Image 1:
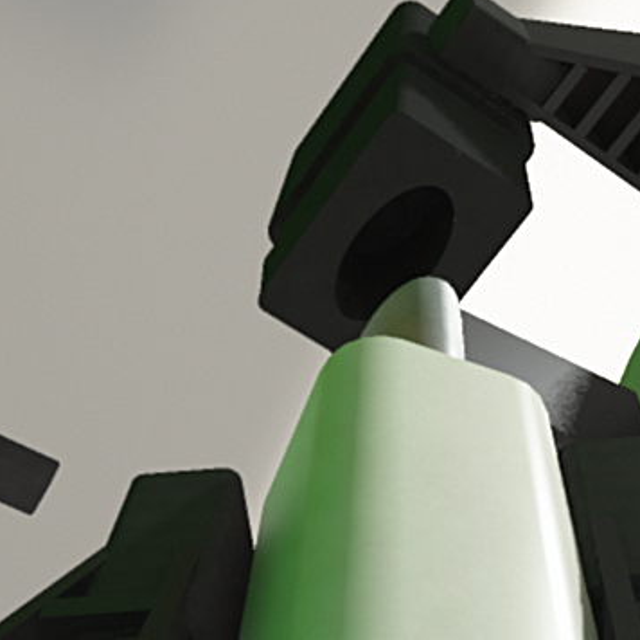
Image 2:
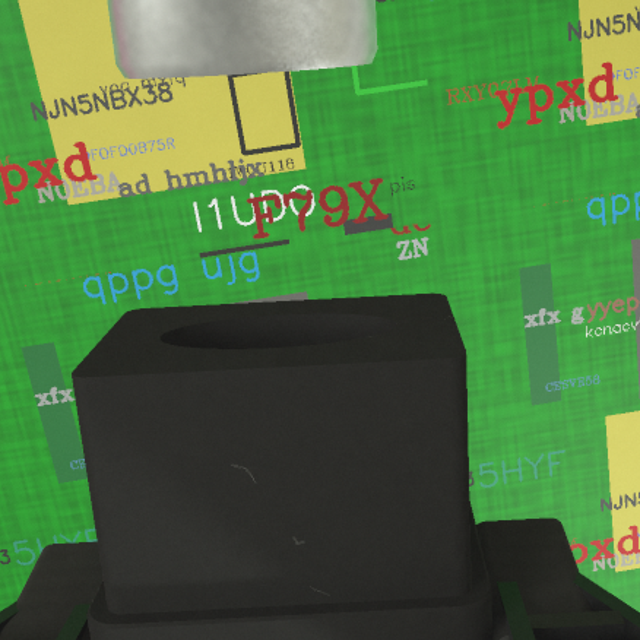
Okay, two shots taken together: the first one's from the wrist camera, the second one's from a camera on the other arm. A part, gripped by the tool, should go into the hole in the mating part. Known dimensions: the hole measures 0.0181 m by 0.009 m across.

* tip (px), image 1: (401, 356)
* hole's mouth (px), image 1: (393, 254)
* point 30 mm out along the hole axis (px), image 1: (379, 409)
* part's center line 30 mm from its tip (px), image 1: (403, 588)
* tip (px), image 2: (251, 70)
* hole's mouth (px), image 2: (278, 330)
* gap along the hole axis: 19.1 mm
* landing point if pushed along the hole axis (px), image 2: (274, 337)
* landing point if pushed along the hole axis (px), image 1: (407, 265)

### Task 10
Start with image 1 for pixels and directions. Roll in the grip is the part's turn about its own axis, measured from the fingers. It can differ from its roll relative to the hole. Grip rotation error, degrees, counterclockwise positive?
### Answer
-27°

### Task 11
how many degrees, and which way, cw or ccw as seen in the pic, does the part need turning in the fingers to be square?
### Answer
27° ccw

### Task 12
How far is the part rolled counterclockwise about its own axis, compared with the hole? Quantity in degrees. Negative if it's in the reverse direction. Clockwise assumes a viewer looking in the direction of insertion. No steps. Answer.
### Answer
13

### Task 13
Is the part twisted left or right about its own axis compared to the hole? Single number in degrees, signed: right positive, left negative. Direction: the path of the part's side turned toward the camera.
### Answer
-13

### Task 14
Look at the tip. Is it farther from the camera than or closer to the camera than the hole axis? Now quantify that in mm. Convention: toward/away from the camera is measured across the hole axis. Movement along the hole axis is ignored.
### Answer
farther, 1.1 mm

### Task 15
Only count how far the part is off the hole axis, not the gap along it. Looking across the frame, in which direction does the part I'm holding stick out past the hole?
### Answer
To the right.

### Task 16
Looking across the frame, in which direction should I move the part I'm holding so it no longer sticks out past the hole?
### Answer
To the left.

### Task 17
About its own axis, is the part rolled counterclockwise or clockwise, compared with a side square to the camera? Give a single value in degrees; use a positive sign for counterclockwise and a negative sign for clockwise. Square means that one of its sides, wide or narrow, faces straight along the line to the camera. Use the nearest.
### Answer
-22

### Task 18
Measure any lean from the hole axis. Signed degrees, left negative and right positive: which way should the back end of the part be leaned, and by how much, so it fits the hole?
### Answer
-2°

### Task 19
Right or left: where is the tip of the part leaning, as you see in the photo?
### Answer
left

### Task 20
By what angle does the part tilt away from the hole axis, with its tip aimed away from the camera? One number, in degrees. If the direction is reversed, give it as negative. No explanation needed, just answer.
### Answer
-1

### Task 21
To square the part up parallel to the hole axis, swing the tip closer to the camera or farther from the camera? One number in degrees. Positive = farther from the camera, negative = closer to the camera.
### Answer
1

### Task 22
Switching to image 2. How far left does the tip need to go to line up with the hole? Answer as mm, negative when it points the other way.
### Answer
-0.4
